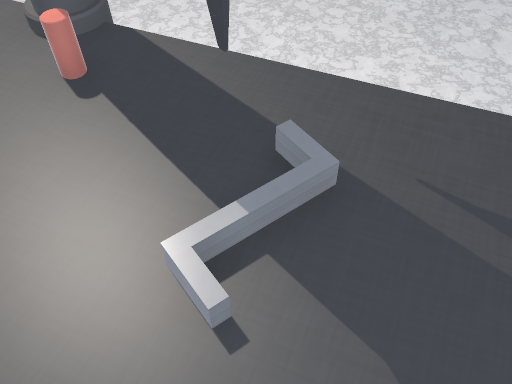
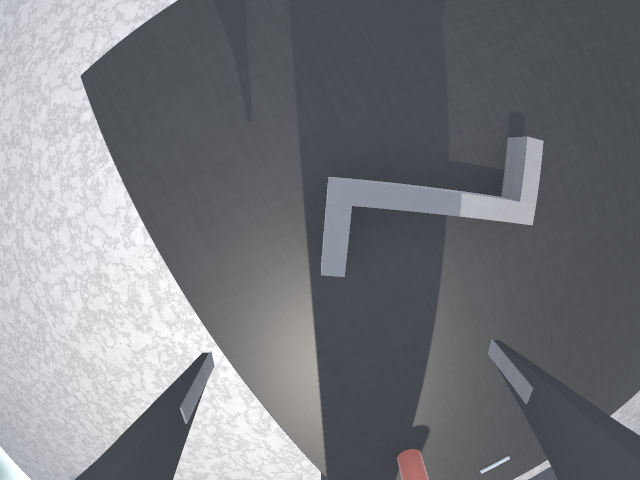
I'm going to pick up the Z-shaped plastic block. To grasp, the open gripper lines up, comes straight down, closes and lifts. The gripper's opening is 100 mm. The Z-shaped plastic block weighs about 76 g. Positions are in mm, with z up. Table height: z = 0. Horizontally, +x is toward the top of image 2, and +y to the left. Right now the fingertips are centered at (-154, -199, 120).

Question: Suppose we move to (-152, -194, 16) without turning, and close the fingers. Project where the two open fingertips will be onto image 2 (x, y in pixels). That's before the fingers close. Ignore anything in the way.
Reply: (255, 262) and (409, 258)

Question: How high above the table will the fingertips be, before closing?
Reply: 16 mm

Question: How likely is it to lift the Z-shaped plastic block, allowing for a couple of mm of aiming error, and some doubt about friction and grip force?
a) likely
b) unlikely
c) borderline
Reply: a
